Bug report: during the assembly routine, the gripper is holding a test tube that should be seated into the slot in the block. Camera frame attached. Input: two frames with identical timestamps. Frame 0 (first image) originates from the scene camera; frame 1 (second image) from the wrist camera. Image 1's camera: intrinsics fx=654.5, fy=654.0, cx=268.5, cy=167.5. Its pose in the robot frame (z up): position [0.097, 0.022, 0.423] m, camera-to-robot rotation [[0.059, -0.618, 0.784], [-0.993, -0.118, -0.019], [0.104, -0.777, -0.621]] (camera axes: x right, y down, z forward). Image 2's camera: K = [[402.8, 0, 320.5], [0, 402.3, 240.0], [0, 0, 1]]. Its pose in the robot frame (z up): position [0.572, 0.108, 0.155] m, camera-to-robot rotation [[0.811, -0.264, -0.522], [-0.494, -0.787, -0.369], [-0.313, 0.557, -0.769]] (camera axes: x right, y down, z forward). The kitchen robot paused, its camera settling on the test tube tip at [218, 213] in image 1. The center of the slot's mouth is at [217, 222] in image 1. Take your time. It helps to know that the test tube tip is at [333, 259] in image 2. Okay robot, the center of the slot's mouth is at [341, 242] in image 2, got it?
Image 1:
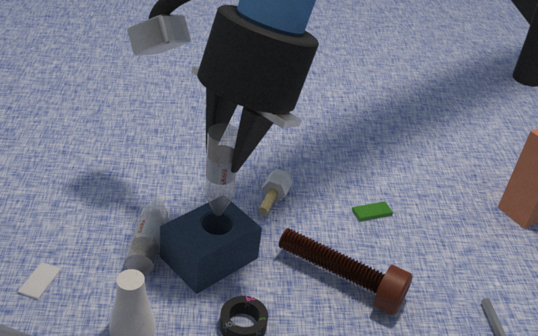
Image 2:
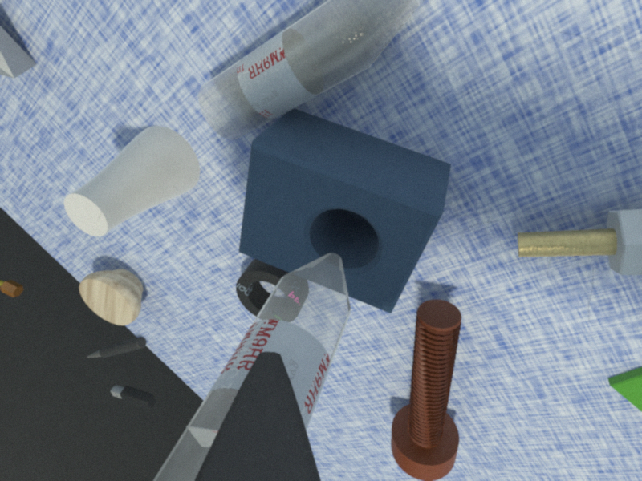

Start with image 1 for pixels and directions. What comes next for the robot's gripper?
It's lined up and straight, so push it straight in.
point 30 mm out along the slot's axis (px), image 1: [219, 195]
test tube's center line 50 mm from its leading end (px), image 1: [221, 167]
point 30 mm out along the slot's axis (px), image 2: [315, 297]
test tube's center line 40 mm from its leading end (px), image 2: [289, 347]
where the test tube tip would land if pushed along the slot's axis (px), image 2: [341, 242]
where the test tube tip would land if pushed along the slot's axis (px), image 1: [217, 222]
